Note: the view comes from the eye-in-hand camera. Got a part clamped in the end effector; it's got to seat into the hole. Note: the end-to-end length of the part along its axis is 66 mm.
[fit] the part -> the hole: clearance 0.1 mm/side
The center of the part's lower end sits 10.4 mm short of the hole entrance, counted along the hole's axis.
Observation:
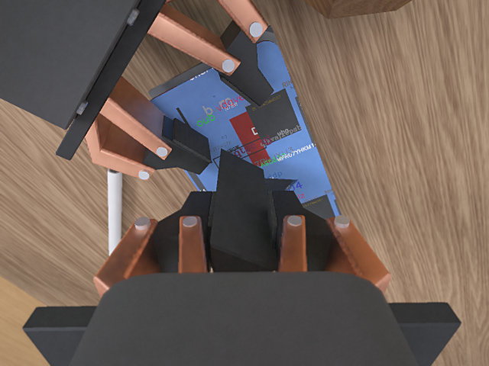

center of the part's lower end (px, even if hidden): [235, 169]
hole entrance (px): [274, 189]
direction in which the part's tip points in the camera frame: [-0.02, -0.55, 0.84]
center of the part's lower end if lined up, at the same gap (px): [276, 199]
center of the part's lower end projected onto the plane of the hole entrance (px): [236, 159]
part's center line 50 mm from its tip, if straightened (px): [234, 236]
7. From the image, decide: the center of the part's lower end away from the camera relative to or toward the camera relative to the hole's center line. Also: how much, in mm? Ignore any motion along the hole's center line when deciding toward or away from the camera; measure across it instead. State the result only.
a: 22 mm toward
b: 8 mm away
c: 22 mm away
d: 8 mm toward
a
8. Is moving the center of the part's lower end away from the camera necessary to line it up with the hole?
yes
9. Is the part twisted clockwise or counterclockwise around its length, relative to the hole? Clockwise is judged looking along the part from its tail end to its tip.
clockwise
